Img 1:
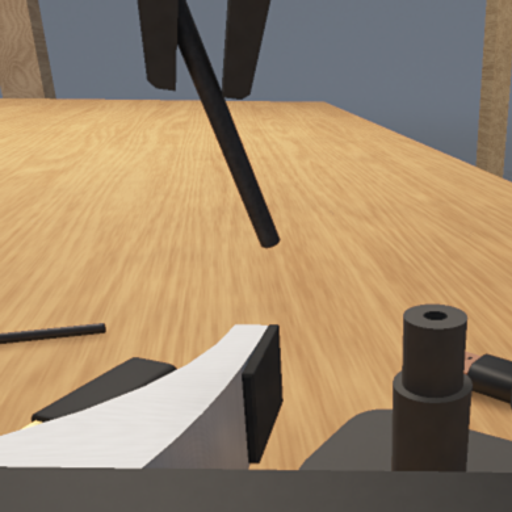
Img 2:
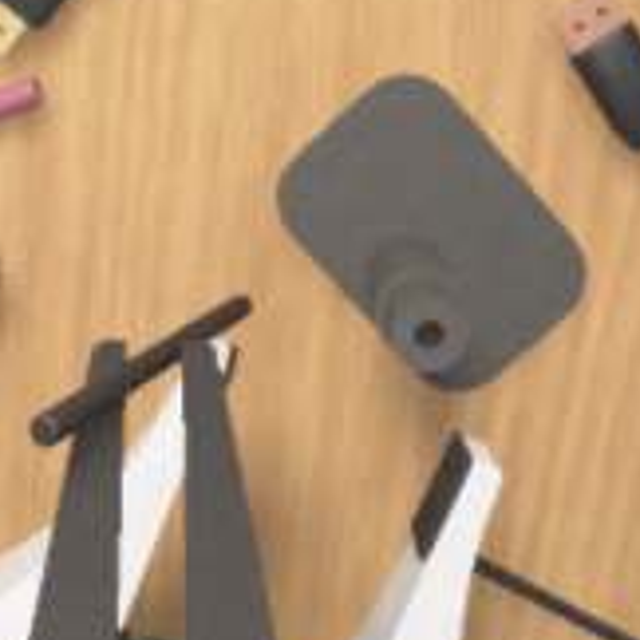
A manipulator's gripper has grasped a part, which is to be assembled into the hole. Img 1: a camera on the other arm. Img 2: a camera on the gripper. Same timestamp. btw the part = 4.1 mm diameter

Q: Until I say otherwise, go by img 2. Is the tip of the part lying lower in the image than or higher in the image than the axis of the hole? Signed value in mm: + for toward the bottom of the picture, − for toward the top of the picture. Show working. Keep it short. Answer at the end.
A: Tip at (241, 305), hole at (429, 334)
Gap along the axis ≈ 15.9 mm
Pushed straight in, it lands at (246, 283)
Its miss has a component of 42.9 px toward the top of the picture
Scale that way ≈ 5.59 px/mm
Offset = 42.9 / 5.59 = 7.7 mm
Answer: -7.7
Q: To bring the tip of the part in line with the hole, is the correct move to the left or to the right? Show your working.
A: Tip at (241, 305), hole at (429, 334)
Gap along the axis ≈ 15.9 mm
Pushed straight in, it lands at (246, 283)
Its miss has a component of 185.6 px to the left
Scale that way ≈ 5.72 px/mm
Offset = 185.6 / 5.72 = 32.4 mm
Answer: Right
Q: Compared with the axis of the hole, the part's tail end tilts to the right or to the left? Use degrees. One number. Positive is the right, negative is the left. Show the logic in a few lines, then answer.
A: Tip at (241, 305)
50 mm back along its center line: (98, 396)
If it were straight, that would be at (220, 403)
The difference has a component of 123.8 px to the left
At about 8.19 px/mm, that's 123.8 / 8.19 = 15.1 mm
Its tail end leans asin(15.1 / 50) = 18° that way, so its tip points to the right
Answer: -18
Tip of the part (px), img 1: (271, 244)
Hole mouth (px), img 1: (435, 315)
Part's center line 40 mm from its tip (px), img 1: (184, 29)
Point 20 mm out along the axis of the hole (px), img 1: (439, 224)
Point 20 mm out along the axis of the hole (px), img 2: (442, 367)
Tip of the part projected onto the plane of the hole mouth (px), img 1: (276, 319)
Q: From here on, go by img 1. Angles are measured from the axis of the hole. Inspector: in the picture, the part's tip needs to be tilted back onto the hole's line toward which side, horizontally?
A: Left
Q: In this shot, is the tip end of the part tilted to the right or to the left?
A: It's tilted to the right.
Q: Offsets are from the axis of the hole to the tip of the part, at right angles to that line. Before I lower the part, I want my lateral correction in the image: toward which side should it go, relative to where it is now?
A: The right.
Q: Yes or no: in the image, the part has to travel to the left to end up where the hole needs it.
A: No
